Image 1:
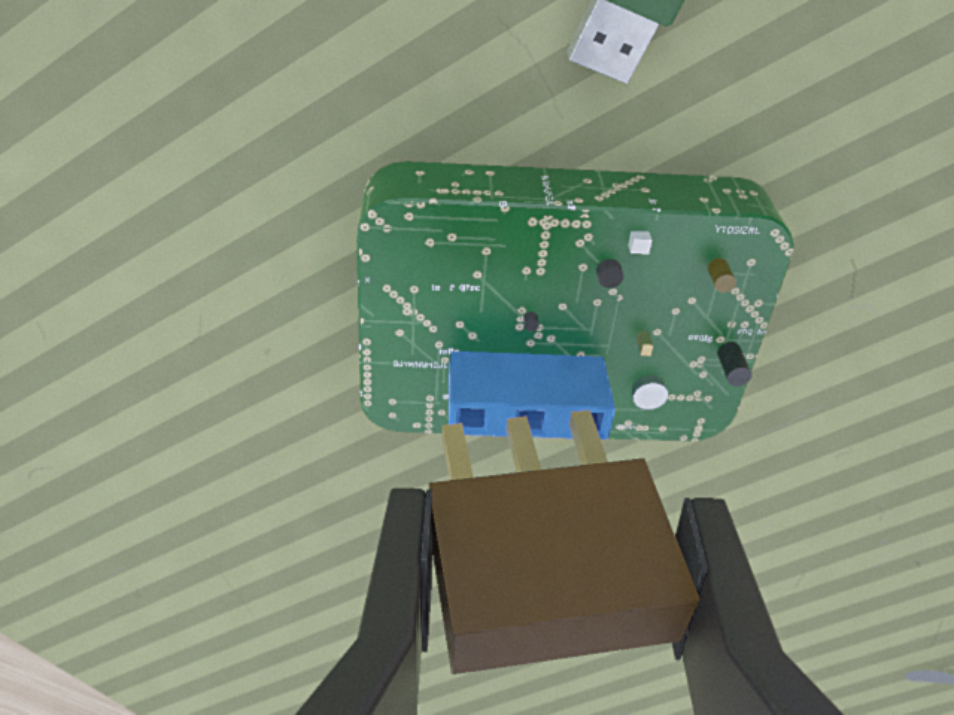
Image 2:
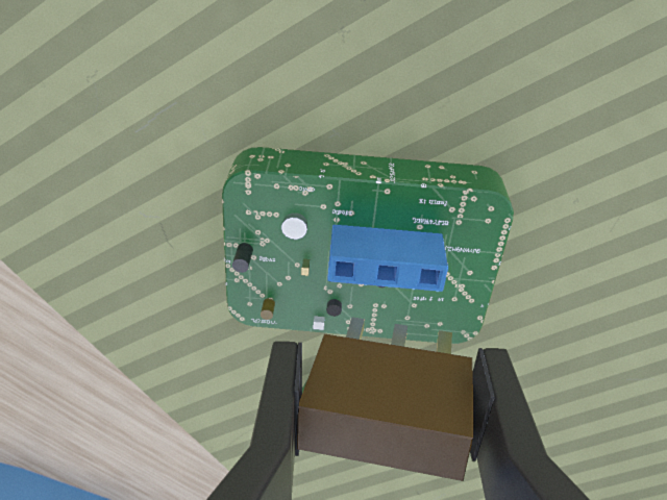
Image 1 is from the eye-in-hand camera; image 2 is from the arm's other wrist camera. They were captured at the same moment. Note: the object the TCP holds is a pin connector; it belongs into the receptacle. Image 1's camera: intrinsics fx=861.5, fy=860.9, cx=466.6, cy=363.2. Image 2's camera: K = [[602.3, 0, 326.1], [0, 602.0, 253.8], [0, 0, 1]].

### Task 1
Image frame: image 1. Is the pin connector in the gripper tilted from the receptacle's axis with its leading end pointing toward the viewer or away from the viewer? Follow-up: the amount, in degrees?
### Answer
Toward, 8°

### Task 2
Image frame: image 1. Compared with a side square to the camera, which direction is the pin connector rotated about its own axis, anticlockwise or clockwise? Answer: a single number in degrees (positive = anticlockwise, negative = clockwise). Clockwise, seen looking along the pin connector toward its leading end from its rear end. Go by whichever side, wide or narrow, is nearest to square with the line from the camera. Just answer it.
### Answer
-14

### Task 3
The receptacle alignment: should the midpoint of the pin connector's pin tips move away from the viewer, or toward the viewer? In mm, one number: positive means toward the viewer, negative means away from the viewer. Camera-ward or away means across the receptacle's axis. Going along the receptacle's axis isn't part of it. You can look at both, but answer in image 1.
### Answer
-10.7

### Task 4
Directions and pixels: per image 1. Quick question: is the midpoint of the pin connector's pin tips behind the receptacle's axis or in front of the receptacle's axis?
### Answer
In front

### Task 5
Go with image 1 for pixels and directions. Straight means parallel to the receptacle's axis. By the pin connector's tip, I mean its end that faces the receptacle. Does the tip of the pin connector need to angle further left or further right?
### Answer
Further right

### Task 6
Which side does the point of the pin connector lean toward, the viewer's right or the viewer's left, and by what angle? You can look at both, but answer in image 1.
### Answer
The viewer's left, 8°
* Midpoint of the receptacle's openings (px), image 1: (531, 422)
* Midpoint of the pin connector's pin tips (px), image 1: (516, 423)
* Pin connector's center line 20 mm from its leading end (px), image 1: (540, 513)
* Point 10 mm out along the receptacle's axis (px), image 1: (535, 457)
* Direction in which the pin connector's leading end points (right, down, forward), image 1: [-0.16, -0.71, 0.68]
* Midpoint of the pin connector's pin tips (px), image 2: (400, 329)
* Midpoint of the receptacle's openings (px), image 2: (387, 274)
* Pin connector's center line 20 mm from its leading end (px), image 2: (392, 376)
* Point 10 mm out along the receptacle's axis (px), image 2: (387, 297)
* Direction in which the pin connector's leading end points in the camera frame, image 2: [0.21, -0.47, 0.86]
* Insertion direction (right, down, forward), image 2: [0.06, -0.58, 0.81]
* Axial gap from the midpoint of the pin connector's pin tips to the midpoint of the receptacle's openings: 11.3 mm
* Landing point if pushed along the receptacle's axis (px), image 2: (399, 303)
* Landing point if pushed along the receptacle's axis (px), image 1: (512, 383)
